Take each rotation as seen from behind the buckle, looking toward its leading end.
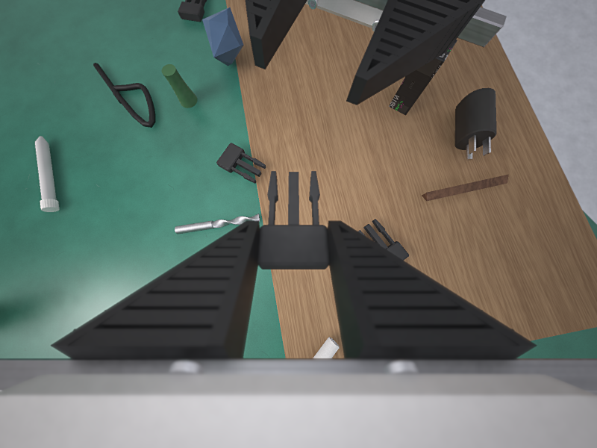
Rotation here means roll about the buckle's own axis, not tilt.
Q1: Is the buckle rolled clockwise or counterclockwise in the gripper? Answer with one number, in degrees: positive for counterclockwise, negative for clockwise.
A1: 0
